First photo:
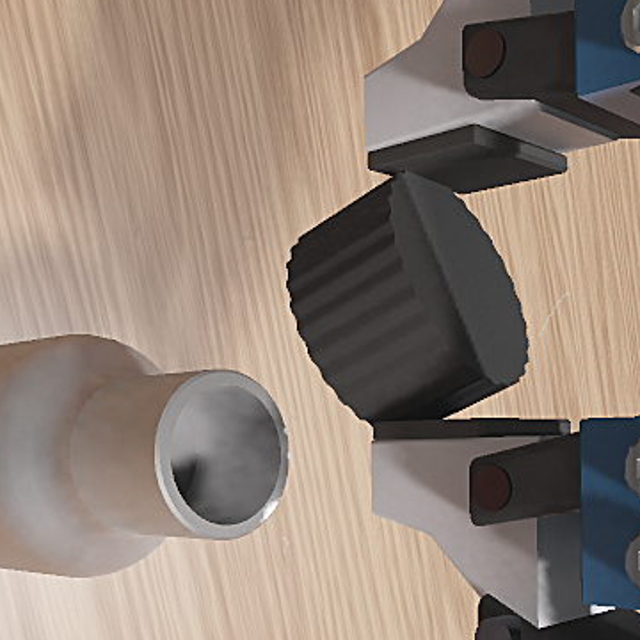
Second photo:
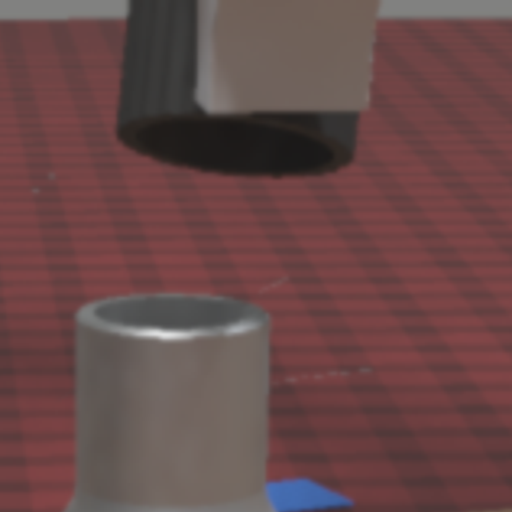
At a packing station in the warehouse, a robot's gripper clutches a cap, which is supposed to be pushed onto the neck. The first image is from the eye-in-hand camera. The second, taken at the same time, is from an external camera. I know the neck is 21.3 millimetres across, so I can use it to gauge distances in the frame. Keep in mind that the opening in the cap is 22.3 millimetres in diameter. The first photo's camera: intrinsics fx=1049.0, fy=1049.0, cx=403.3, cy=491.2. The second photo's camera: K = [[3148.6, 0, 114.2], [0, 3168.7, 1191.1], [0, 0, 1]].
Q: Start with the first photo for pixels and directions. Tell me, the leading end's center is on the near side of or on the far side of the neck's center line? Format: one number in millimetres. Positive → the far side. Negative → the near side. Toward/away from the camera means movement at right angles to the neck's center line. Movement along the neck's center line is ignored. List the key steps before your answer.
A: The first photo: leading end at (363, 333), neck at (228, 454)
The second photo: leading end at (234, 146), neck at (172, 312)
Let g be the gap along the axis, d the offset away from the first photo's camera, and s the offset downward in the first photo
s ≈ -13.7 mm
In the first photo it looks 16.3 mm out along the axis: 0.63 g + 0.77 d + 0.06 s = 16.3
In the second photo it looks 17.8 mm out along the axis: 0.98 g + 0.04 d - 0.19 s = 17.8
Solving: g = 15.1 mm, d = 9.9 mm
Answer: 9.9
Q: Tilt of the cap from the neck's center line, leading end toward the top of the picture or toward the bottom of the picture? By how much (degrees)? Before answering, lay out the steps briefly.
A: Leading end at (363, 333)
10 mm back along its center line: (430, 295)
If it were straight, that would be at (427, 325)
The difference has a component of 31.2 px toward the top of the picture
At about 8.83 px/mm, that's 31.2 / 8.83 = 3.5 mm
Its rear end leans asin(3.5 / 10) = 20° that way, so its leading end points toward the bottom of the picture
Answer: 20 degrees down
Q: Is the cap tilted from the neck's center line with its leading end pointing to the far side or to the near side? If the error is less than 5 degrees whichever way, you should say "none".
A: Near side
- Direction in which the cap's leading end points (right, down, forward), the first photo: [-0.78, 0.36, 0.51]
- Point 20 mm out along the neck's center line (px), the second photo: (175, 120)
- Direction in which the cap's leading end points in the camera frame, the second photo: [-0.10, 0.99, 0.08]
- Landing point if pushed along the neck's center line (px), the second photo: (232, 285)
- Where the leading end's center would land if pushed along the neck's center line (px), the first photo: (279, 342)
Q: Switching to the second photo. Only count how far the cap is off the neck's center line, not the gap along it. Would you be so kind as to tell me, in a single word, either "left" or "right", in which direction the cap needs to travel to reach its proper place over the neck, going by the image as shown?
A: left
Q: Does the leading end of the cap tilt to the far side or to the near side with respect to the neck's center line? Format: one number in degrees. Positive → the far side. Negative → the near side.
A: -23
